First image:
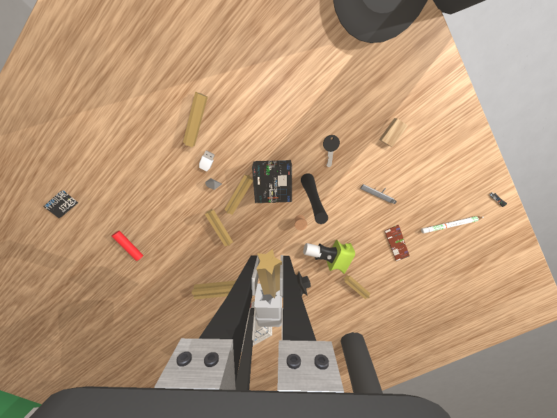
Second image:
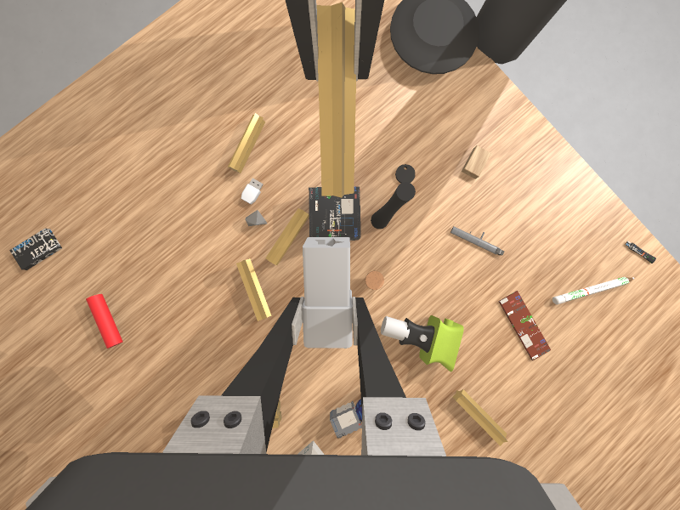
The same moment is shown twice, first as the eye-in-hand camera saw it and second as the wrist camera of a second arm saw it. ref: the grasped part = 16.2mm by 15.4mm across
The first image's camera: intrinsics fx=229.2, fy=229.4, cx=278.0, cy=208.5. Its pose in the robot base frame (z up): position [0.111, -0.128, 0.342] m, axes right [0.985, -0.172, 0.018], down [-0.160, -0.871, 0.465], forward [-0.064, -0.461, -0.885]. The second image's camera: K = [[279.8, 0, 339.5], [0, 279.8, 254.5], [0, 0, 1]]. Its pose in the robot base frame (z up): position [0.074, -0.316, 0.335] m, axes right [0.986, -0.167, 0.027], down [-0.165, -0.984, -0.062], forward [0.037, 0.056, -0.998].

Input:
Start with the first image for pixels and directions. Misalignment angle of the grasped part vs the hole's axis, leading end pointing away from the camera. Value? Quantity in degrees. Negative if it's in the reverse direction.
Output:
+9.6
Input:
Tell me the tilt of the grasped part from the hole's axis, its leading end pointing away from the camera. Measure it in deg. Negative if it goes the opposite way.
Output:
+9.6
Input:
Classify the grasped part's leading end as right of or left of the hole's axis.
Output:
Right
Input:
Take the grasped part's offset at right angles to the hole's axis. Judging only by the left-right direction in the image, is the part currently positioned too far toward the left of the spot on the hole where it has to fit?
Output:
No
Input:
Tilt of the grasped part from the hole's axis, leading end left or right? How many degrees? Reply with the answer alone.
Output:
1.2 degrees right
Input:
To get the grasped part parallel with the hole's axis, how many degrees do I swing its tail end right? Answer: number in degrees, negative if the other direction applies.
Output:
+1.2
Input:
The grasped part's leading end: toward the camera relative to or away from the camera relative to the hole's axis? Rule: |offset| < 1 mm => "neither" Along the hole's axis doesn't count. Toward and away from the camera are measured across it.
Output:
Toward
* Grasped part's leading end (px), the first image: (272, 288)
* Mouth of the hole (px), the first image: (267, 295)
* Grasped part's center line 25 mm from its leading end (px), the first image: (270, 281)
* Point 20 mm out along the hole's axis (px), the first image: (266, 286)
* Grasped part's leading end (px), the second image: (336, 193)
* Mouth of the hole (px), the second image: (327, 242)
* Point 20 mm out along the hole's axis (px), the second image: (326, 204)
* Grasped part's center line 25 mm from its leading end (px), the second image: (336, 138)
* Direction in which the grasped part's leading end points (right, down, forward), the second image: [0.00, 0.89, 0.45]
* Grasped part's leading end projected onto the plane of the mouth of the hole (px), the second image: (336, 244)
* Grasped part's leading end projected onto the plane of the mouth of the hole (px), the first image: (272, 299)
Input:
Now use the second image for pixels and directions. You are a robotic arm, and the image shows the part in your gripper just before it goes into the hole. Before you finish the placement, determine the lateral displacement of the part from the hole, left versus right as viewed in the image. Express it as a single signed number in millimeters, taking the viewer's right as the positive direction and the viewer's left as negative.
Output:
+4.9 mm
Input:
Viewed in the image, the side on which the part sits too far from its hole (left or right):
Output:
Right
